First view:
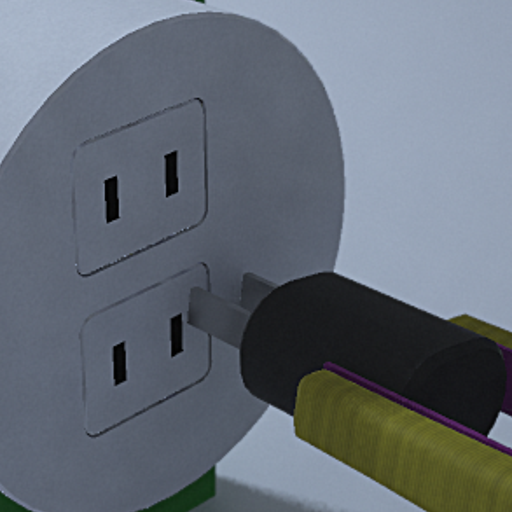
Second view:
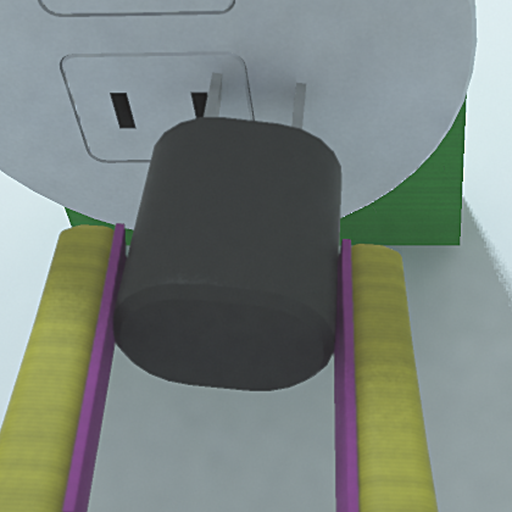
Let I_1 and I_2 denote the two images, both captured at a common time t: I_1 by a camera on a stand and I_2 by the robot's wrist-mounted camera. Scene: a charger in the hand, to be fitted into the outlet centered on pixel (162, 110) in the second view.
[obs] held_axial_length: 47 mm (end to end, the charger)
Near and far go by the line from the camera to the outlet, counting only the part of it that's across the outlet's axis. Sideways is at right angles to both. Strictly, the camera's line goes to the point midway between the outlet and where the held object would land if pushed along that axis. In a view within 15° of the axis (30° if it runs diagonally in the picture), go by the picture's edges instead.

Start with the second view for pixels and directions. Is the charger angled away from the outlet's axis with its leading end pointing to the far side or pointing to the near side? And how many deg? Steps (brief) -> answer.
Leading end at (258, 92)
30 mm back along its center line: (237, 238)
If it were straight, that would be at (234, 240)
The difference has a component of 2.4 px to the near side
At about 4.94 px/mm, that's 2.4 / 4.94 = 0.5 mm
Its back end leans asin(0.5 / 30) = 1° that way, so its leading end points to the far side
Final answer: 1 degree to the far side
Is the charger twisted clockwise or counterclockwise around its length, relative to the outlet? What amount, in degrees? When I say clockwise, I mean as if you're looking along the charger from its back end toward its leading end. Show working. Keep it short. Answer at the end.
Across its leading end, its midline runs from (212, 87) to (304, 97)
Matched to the outlet, that would run from (212, 93) to (304, 91)
So it's rolled about 10° clockwise
Final answer: 10 degrees clockwise
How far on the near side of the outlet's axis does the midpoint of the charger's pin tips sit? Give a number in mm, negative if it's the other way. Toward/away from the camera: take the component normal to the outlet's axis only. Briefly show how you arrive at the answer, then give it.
The second view: leading end at (258, 92), outlet at (162, 110)
The first view: leading end at (217, 296), outlet at (148, 349)
Let g be the gap along the axis, d the offset away from the second view's camera, and s the offset to the right in the second view
s ≈ 13.8 mm
In the second view it looks -6.4 mm out along the axis: 0.69 g + 0.73 d - 0.05 s = -6.4
In the first view it looks -13.4 mm across the axis (down is positive): 0.9 d - 0.44 s = -13.4
Solving: g = 0.3 mm, d = -8.1 mm
Final answer: +8.1
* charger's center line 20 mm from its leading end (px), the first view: (309, 340)
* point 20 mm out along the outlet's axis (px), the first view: (237, 400)
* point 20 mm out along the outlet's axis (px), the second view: (138, 203)
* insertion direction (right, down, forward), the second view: [0.05, -0.71, 0.71]
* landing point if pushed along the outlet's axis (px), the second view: (258, 91)
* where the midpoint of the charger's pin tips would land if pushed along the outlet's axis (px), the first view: (215, 295)
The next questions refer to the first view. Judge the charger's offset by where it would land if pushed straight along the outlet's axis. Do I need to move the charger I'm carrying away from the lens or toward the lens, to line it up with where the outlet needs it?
I need to move it toward the lens.
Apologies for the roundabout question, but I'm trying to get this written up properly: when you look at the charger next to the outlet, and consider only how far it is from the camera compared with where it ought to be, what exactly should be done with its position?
Move it closer to the camera
